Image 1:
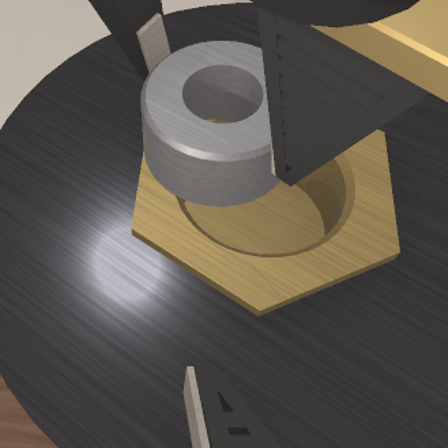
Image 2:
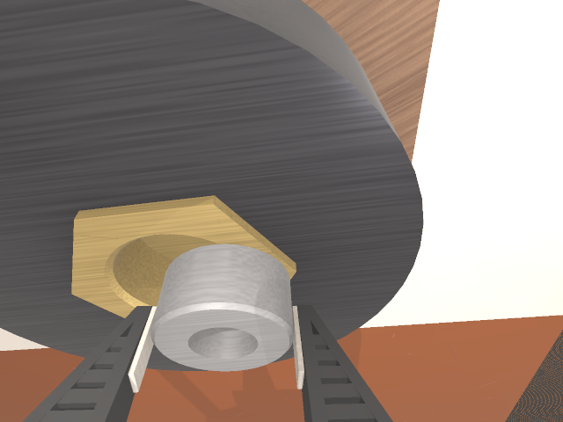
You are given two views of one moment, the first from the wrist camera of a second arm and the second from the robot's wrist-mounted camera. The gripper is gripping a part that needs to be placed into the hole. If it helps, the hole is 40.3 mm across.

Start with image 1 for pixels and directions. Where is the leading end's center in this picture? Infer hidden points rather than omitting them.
(216, 145)
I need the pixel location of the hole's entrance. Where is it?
(262, 178)
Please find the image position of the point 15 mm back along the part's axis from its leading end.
(221, 104)
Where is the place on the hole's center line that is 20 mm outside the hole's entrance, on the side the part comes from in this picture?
(275, 123)
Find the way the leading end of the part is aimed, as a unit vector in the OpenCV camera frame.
[0.07, 0.53, 0.85]
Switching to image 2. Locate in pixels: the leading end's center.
(228, 284)
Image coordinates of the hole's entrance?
(181, 283)
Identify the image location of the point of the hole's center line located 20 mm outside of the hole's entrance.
(168, 347)
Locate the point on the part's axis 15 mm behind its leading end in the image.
(224, 331)
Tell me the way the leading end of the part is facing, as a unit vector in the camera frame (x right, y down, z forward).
[-0.03, -0.69, 0.72]
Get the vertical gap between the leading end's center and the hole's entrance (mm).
1.4 mm
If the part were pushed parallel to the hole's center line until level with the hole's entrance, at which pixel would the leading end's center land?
(229, 280)
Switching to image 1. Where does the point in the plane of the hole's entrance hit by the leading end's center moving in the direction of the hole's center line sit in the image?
(216, 149)
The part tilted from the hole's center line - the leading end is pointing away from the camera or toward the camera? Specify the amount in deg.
0°
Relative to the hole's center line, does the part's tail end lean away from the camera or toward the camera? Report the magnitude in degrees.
0°
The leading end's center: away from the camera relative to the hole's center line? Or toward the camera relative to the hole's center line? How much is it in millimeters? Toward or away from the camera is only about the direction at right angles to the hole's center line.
away, 6.9 mm
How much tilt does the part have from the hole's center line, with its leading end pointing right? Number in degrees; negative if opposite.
0
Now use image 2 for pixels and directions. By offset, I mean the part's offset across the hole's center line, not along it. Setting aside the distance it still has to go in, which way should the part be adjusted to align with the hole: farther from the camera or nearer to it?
Farther
